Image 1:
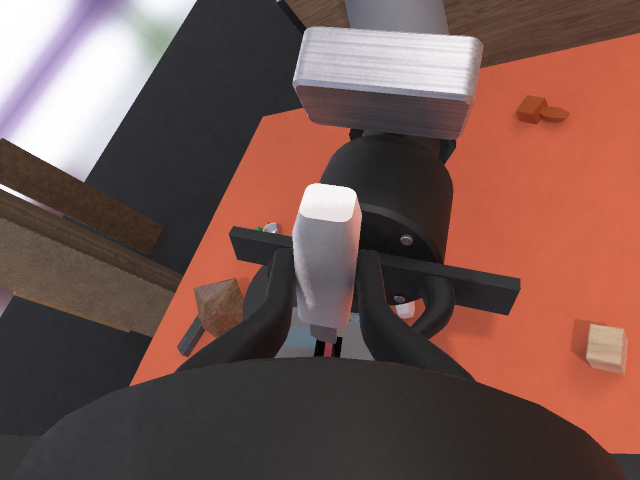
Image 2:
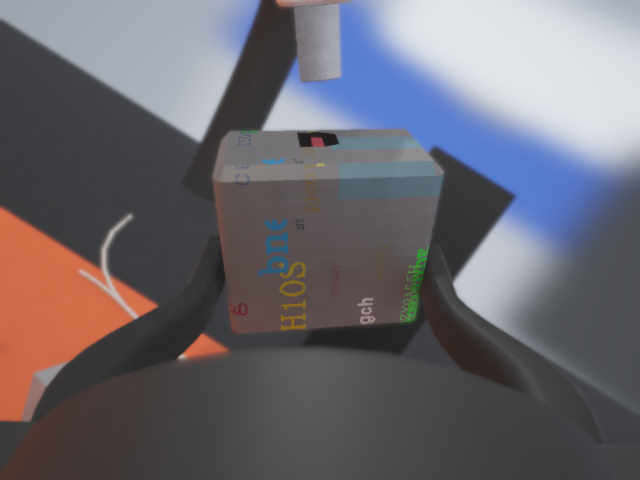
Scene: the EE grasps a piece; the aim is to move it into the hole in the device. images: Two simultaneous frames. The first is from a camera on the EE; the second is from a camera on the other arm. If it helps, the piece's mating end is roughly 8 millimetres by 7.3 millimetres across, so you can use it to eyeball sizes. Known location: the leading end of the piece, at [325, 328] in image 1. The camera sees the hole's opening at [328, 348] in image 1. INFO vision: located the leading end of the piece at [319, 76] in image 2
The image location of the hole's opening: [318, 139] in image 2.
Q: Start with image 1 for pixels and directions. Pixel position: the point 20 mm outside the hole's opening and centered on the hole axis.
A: [323, 313]
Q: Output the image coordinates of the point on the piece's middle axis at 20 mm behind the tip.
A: [326, 288]
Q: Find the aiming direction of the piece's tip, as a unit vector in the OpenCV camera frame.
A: [-0.01, 0.67, 0.74]
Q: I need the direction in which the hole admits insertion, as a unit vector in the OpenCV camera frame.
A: [0.07, 0.67, 0.74]
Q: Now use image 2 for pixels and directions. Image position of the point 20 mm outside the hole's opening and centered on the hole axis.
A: [320, 28]
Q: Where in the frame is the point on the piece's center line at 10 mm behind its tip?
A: [316, 15]
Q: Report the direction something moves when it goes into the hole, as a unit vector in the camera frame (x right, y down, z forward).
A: [-0.02, 0.85, 0.53]
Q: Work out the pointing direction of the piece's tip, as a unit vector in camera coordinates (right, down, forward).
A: [0.05, 0.84, 0.54]
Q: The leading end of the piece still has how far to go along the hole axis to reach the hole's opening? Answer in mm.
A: 12.0 mm
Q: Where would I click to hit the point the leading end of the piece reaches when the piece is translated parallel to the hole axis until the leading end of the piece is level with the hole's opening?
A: [318, 139]
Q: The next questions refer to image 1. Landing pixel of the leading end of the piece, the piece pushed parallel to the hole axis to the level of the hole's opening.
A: [327, 348]
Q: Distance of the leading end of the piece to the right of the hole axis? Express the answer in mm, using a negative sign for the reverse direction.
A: 0.0
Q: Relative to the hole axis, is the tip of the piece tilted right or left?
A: Left
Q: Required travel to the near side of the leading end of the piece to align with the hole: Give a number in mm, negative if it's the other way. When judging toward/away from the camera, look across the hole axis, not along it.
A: 0.0
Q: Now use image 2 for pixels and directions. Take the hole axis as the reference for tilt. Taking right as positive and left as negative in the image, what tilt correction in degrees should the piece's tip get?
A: -4°
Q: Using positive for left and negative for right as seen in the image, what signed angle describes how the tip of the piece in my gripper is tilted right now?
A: -4°
